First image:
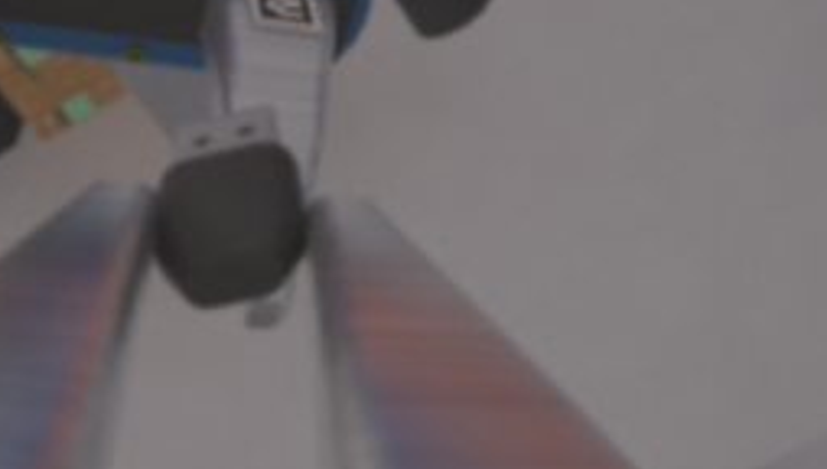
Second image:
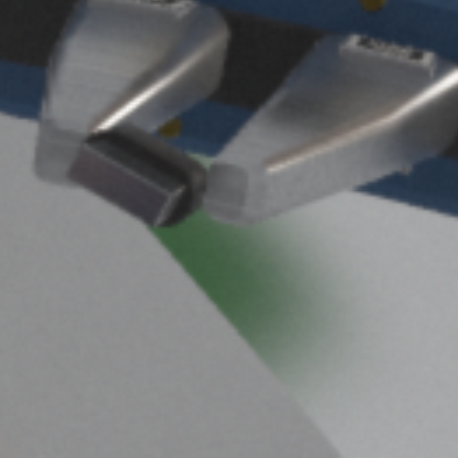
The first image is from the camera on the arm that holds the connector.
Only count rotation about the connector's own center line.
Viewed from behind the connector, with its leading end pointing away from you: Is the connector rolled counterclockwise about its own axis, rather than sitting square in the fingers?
Yes
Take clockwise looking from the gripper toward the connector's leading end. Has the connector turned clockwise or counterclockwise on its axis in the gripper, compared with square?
Counterclockwise
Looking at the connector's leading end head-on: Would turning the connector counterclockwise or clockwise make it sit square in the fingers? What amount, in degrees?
Counterclockwise, 18°
